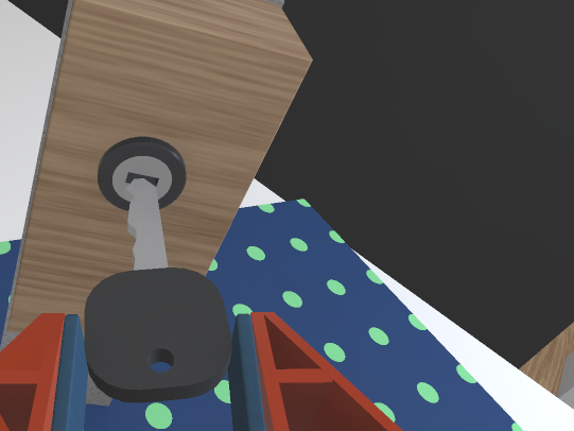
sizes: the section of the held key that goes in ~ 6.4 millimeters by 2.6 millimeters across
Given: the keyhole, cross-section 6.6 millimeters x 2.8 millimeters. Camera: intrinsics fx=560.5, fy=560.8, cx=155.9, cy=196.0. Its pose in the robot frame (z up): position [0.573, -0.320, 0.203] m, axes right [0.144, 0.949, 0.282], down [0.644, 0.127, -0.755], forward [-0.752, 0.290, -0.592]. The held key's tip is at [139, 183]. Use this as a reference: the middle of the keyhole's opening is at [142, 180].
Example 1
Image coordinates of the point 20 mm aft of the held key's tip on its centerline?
[147, 253]
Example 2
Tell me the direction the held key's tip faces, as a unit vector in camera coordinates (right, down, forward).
[-0.10, -0.65, 0.75]
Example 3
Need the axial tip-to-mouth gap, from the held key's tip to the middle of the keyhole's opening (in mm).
0
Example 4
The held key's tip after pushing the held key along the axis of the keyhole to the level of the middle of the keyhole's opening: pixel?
[139, 182]
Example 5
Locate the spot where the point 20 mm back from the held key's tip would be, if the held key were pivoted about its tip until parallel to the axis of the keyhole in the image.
[142, 251]
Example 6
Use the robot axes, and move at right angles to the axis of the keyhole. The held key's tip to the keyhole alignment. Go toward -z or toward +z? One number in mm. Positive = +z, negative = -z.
+1
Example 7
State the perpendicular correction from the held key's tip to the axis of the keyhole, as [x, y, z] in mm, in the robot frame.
[0.0, 0.4, 0.8]
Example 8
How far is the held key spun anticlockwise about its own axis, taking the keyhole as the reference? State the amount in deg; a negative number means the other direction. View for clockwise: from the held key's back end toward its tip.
+17
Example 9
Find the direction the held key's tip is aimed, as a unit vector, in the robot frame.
[-1.00, 0.04, 0.02]
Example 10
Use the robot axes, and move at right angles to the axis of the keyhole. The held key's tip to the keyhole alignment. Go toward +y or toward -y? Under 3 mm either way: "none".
none
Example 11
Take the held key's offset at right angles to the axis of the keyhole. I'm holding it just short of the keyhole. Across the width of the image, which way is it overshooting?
To the left.
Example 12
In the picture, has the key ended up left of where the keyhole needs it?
Yes
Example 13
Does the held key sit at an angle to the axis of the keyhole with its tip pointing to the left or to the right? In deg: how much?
3° left
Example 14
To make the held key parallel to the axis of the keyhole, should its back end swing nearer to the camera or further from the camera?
Nearer
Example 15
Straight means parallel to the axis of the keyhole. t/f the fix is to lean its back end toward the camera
true
